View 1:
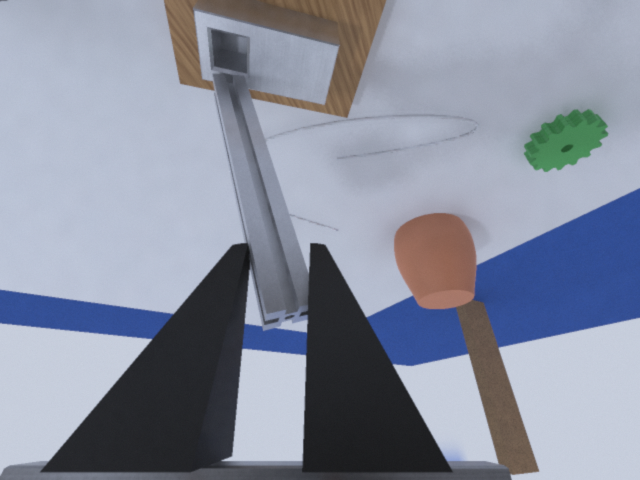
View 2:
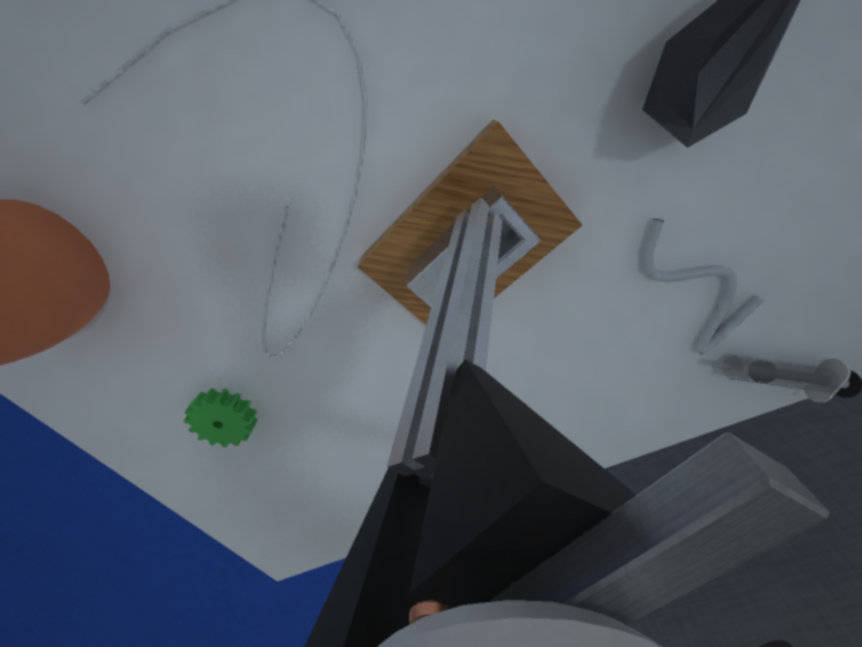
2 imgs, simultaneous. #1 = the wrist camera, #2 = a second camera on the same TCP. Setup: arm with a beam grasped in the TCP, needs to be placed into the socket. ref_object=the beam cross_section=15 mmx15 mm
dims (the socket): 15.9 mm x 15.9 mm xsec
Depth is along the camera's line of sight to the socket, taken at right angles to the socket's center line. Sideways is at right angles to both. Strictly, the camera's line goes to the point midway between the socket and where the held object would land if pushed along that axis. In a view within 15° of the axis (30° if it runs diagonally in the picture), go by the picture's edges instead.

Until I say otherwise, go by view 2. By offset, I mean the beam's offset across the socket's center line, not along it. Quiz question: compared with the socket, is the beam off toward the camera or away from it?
Toward it

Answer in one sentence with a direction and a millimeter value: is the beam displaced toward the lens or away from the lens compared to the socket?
It is displaced 15 mm toward the lens.

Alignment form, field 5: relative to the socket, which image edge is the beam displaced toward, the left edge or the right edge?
Left edge

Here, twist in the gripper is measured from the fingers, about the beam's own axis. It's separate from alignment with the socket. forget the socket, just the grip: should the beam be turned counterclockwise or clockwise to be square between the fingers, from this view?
counterclockwise

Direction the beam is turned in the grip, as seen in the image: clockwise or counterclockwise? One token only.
clockwise

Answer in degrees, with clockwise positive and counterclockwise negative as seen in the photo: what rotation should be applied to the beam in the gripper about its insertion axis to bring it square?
-13.4°

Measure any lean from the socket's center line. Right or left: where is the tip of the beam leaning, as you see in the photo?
right

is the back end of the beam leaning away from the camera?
yes

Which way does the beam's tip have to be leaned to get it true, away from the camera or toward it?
Away

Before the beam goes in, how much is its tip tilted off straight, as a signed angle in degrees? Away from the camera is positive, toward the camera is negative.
-6.9°
